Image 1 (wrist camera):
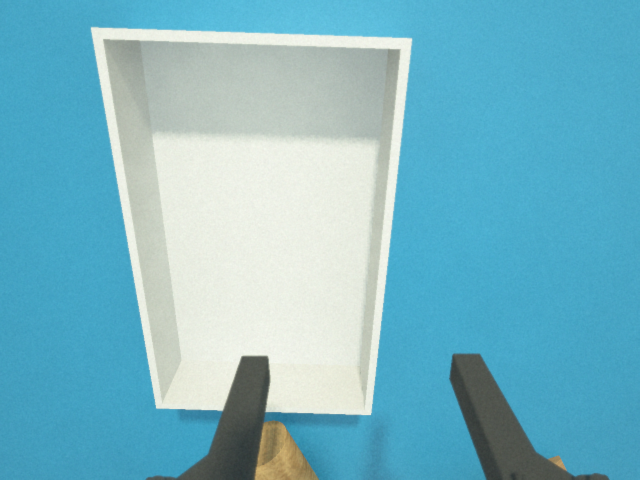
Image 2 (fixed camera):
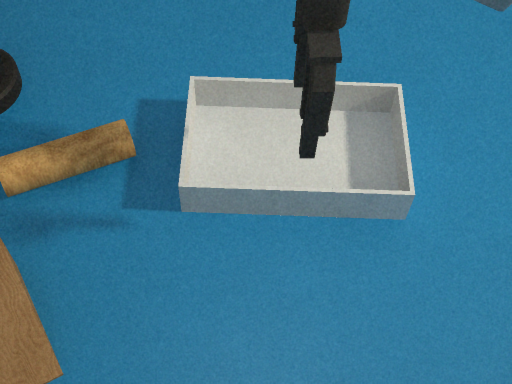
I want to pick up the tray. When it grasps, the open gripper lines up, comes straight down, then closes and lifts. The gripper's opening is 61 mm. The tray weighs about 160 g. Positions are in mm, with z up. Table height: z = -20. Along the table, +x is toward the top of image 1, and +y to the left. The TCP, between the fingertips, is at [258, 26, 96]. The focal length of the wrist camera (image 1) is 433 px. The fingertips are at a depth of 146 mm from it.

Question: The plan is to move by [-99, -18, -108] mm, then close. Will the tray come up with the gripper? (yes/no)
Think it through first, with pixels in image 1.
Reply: Open fingertips: [322, 373] and [415, 373]
Their height above the table: 8 mm
Way in: a finger hits the tray at [322, 407].
Answer: no
